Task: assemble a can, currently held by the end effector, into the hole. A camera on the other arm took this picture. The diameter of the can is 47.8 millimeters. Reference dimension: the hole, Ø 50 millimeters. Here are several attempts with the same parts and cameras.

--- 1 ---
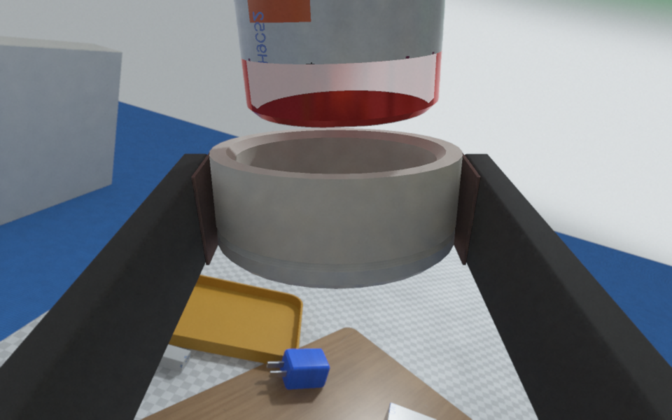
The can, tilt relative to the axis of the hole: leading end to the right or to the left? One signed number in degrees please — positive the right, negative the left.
2
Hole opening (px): [335, 146]
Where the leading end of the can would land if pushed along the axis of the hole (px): [342, 143]
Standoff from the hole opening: 9.5 mm

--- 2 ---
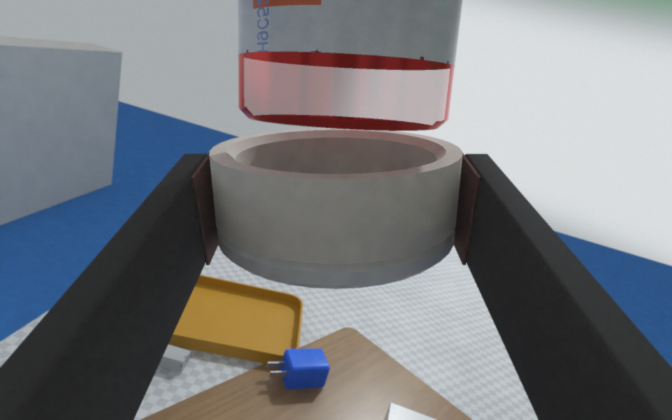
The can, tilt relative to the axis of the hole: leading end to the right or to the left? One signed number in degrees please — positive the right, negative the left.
-3
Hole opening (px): [335, 146]
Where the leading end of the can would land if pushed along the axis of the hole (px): [342, 151]
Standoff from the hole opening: 7.1 mm

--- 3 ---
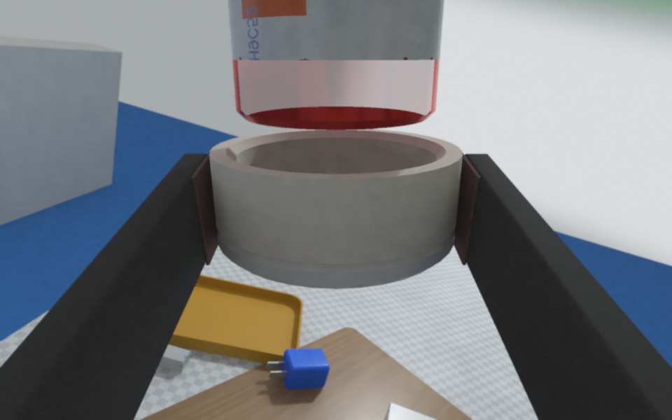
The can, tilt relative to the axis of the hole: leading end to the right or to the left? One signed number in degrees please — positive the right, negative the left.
0
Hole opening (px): [335, 146]
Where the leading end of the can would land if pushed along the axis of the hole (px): [335, 146]
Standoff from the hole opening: 7.7 mm

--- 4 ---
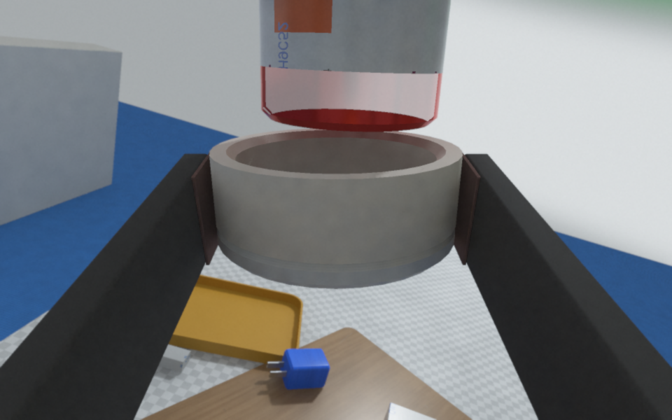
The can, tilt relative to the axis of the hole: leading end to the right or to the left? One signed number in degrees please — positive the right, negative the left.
-2
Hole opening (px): [335, 146]
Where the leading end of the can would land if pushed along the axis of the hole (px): [348, 137]
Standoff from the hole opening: 5.3 mm

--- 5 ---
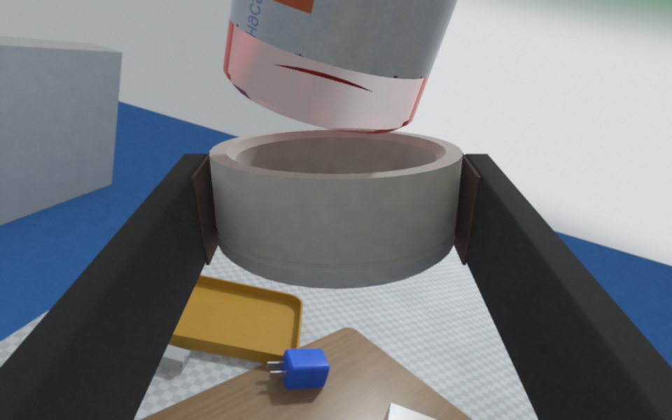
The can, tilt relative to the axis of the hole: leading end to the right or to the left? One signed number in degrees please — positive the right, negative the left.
-15
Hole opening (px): [335, 146]
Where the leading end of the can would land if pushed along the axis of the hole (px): [320, 144]
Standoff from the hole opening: 12.4 mm

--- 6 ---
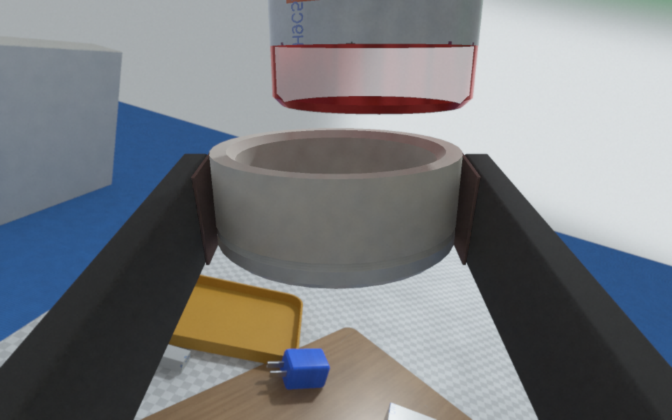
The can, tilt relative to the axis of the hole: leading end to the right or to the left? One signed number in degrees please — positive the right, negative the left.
0
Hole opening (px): [335, 146]
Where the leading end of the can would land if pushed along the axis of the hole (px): [369, 146]
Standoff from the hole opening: 10.6 mm

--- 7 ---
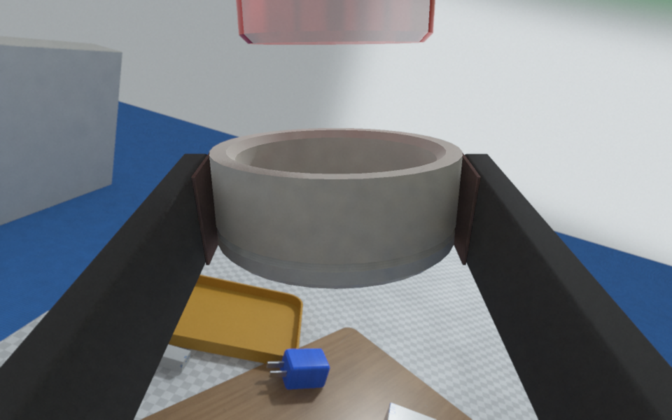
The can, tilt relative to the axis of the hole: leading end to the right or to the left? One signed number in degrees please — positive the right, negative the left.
0
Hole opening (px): [335, 146]
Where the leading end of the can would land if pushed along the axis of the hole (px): [336, 140]
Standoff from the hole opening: 24.6 mm

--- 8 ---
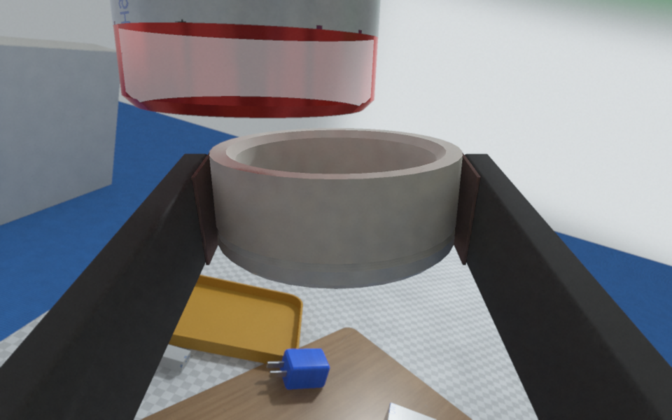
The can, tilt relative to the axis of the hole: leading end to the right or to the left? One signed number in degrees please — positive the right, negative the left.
-2
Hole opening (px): [335, 146]
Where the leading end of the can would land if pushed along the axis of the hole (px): [258, 165]
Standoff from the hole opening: 12.4 mm
